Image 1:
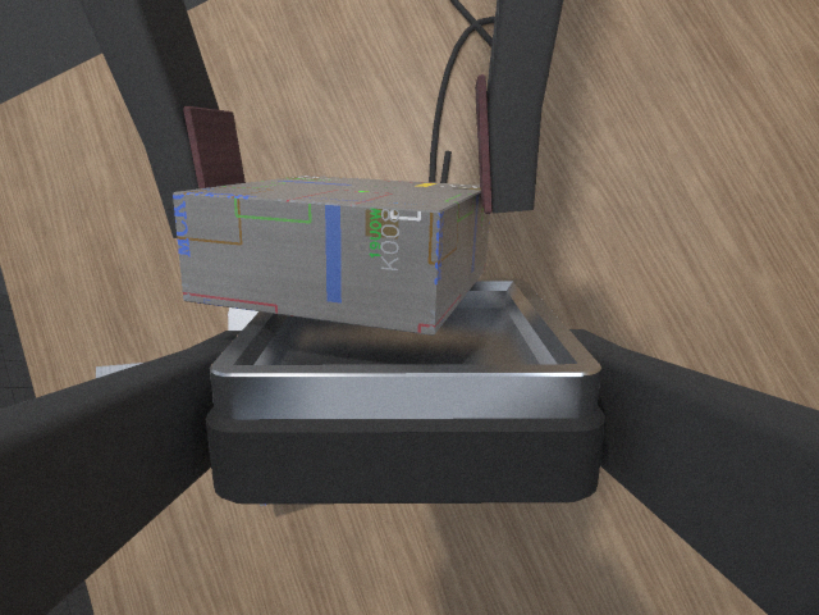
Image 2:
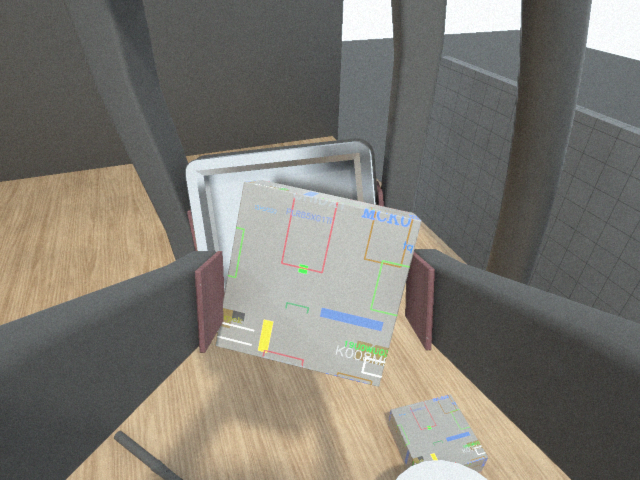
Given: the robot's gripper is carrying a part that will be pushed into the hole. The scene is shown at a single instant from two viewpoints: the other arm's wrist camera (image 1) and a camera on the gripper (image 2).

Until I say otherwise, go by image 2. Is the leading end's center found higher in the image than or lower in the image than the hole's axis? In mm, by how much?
8.2 mm lower

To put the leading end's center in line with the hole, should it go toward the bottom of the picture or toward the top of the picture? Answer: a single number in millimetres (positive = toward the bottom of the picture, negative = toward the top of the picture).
-8.2

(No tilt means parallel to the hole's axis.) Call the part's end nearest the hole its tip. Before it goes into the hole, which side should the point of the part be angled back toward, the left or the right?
It should be angled back toward the left.

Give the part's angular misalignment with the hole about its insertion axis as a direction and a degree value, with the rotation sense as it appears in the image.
clockwise 18 deg

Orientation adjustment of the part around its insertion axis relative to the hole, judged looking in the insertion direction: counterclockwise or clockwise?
counterclockwise

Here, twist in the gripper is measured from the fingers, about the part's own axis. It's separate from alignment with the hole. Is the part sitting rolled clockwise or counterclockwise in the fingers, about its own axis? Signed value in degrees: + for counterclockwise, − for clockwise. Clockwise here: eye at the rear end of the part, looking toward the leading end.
-12

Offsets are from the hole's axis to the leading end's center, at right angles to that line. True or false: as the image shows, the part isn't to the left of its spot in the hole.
True

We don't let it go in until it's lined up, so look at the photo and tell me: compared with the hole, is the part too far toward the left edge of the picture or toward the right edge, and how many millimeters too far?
Toward the right edge, 12.7 mm
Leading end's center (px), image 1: (354, 283)
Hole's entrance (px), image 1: (405, 313)
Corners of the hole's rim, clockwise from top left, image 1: (304, 283), (506, 283), (562, 359), (248, 360)
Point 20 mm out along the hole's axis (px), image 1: (405, 220)
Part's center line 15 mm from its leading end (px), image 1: (354, 218)
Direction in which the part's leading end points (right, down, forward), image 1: [-0.03, 0.95, 0.31]
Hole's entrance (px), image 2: (285, 243)
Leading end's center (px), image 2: (320, 269)
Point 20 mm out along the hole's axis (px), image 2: (275, 256)
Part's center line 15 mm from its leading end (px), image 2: (315, 281)
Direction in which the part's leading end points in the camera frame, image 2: [0.11, -0.16, 0.98]
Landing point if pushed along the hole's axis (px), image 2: (321, 267)
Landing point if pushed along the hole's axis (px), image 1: (355, 301)
